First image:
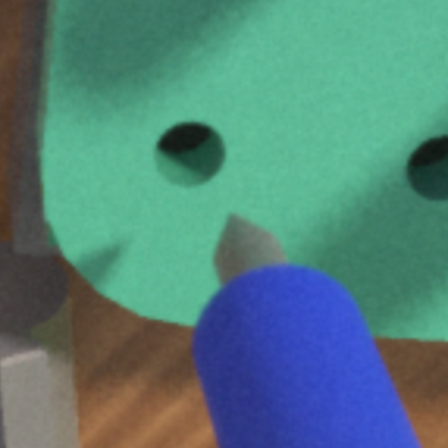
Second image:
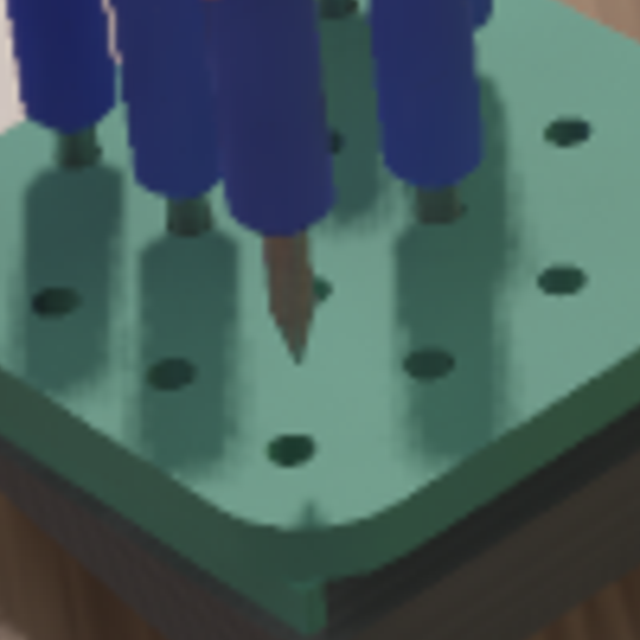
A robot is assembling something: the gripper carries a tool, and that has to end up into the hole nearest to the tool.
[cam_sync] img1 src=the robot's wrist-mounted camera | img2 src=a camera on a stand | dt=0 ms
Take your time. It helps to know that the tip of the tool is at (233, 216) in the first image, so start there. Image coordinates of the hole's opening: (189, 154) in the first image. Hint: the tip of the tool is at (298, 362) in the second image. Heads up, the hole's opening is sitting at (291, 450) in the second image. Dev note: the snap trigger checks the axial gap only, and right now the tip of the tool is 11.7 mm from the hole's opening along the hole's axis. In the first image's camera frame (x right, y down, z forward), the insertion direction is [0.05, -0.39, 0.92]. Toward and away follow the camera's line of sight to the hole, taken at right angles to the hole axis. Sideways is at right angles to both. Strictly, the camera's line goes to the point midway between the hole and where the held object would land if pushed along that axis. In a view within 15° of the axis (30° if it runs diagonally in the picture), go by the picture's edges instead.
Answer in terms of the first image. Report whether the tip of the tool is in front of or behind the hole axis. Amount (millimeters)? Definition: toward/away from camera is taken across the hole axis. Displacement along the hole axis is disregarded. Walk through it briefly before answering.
The first image: leading end at (233, 216), hole at (189, 154)
The second image: leading end at (298, 362), hole at (291, 450)
Let g be the gap along the axis, d the offset away from the first image's camera, and s the offset to the right in the first image
s ≈ 1.7 mm
In the first image it looks 5.8 mm out along the axis: 0.39 g + 0.92 d - 0.01 s = 5.8
In the second image it looks 9.7 mm out along the axis: 0.79 g - 0.3 d + 0.54 s = 9.7
Solving: g = 11.6 mm, d = 1.4 mm
Answer: behind, 1.4 mm
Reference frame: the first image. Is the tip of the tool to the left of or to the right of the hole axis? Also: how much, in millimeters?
right, 1.7 mm
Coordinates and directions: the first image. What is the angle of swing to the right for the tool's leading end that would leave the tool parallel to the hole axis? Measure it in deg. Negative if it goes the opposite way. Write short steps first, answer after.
Leading end at (233, 216)
30 mm back along its center line: (296, 392)
If it were straight, that would be at (293, 392)
The difference has a component of 2.3 px to the right
At about 14.96 px/mm, that's 2.3 / 14.96 = 0.2 mm
Its rear end leans asin(0.2 / 30) = 0° that way
Answer: 0
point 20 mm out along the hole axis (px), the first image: (221, 251)
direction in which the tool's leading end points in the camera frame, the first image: [0.04, -0.39, 0.92]
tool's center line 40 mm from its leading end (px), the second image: (266, 68)
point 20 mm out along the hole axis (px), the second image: (274, 310)
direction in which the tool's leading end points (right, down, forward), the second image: [0.12, 0.75, 0.66]
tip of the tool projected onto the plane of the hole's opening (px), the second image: (308, 443)
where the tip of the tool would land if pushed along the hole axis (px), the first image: (214, 161)
